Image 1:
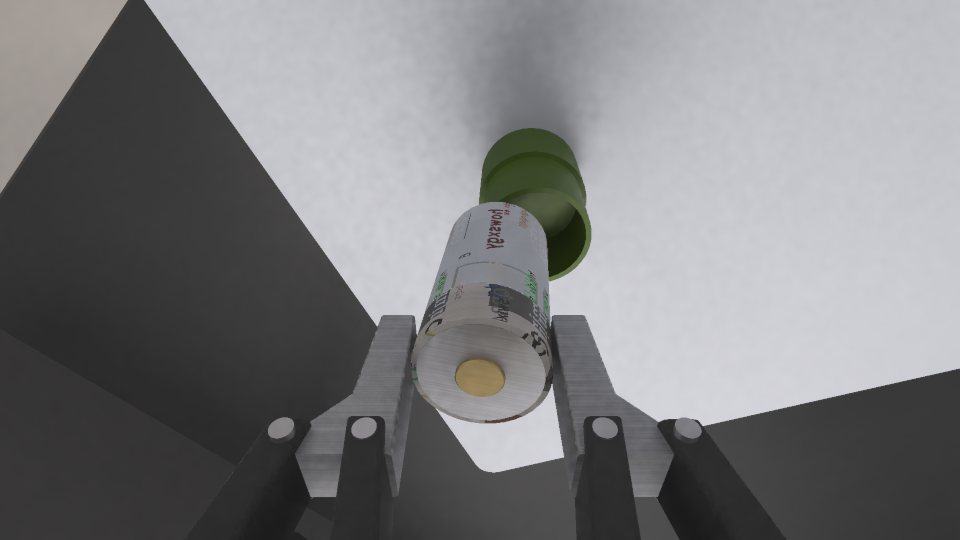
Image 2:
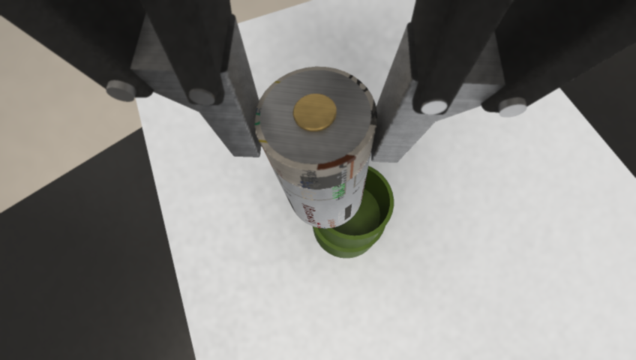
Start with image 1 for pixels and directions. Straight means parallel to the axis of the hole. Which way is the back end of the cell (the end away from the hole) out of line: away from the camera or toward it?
Toward it

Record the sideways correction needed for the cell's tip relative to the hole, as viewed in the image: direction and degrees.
Left, 3°

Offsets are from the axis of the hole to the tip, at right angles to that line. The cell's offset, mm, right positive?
-13.1 mm

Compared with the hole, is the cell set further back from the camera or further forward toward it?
Further forward
